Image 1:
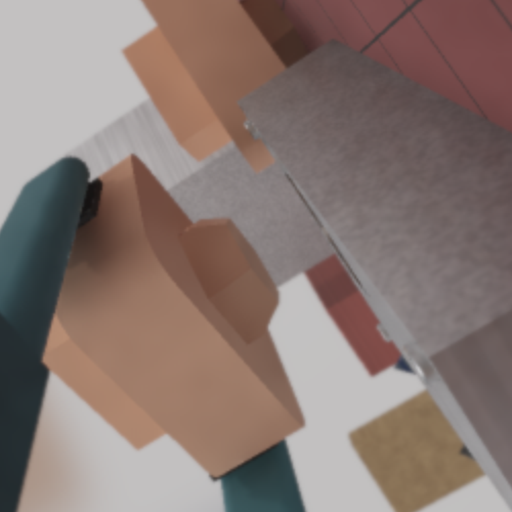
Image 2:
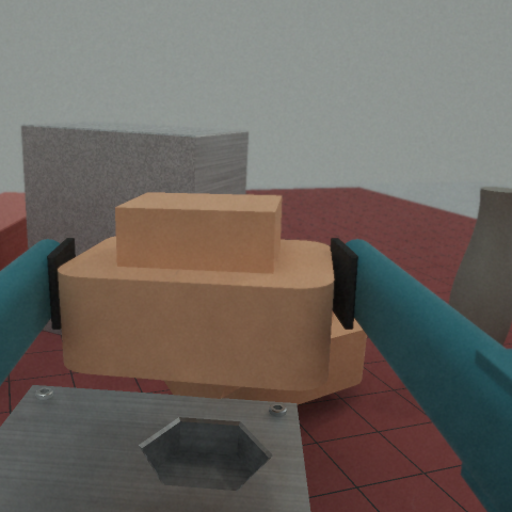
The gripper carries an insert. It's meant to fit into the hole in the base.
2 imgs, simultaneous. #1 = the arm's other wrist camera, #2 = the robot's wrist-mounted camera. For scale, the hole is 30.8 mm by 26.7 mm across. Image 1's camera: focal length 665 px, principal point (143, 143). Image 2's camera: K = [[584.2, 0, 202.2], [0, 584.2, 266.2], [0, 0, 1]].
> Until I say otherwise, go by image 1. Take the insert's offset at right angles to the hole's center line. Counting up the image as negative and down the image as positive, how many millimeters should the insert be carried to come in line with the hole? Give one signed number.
+2.5 mm

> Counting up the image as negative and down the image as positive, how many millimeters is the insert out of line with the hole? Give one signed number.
-2.5 mm

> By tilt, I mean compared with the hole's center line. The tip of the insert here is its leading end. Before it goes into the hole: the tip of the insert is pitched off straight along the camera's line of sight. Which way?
Toward the lens

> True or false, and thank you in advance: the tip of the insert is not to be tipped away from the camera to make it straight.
False

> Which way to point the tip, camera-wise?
Away from the camera.

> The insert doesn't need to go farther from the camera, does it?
No, it doesn't.

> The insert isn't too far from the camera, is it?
Yes, it is.

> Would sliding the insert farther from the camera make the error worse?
Yes
